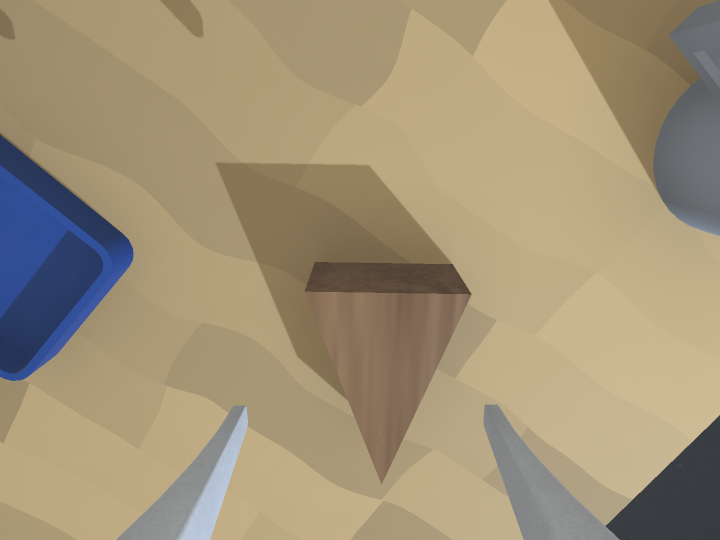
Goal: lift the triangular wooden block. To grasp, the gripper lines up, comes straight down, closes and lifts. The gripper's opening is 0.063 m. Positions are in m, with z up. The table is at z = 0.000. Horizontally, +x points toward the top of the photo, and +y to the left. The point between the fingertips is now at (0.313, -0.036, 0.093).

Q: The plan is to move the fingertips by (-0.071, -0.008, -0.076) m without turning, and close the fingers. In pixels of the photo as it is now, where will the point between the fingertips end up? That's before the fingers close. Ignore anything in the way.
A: (381, 451)

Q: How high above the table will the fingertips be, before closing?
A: 0.017 m

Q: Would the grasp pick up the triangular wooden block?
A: Yes.

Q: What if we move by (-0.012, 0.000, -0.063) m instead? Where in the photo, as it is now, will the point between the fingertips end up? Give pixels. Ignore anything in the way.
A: (364, 348)

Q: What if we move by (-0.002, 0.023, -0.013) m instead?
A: (287, 395)

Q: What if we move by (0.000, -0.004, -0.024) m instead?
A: (379, 369)

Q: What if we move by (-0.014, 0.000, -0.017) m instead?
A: (364, 420)

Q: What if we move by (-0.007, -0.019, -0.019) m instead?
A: (427, 398)

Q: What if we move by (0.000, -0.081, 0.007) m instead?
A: (686, 431)

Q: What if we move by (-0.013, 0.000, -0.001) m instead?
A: (365, 455)

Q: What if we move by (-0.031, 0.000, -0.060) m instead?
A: (364, 393)
